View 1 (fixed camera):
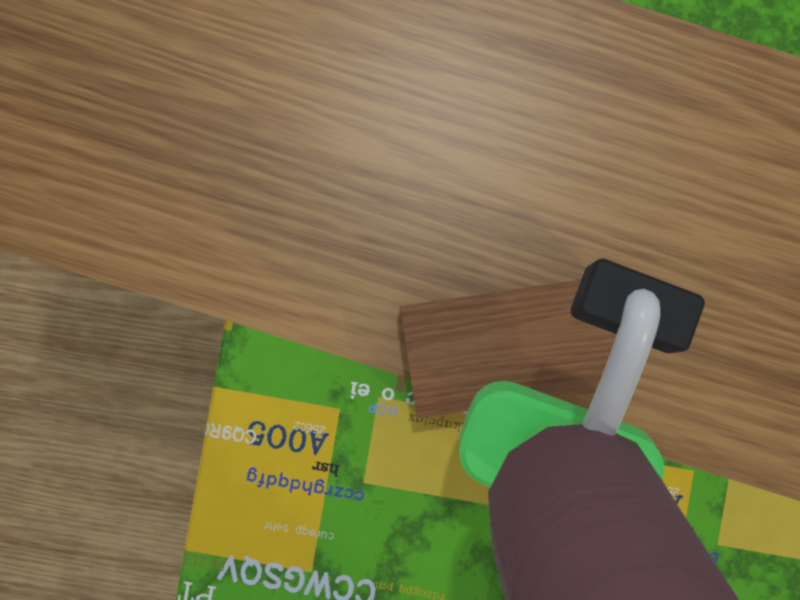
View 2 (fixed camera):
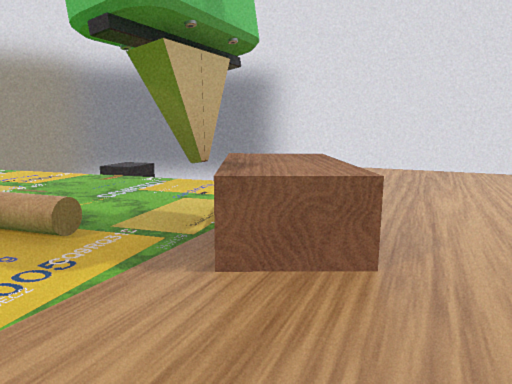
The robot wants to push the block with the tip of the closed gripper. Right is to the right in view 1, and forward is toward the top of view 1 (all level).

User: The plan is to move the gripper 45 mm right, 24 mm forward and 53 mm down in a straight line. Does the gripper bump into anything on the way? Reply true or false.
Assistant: true
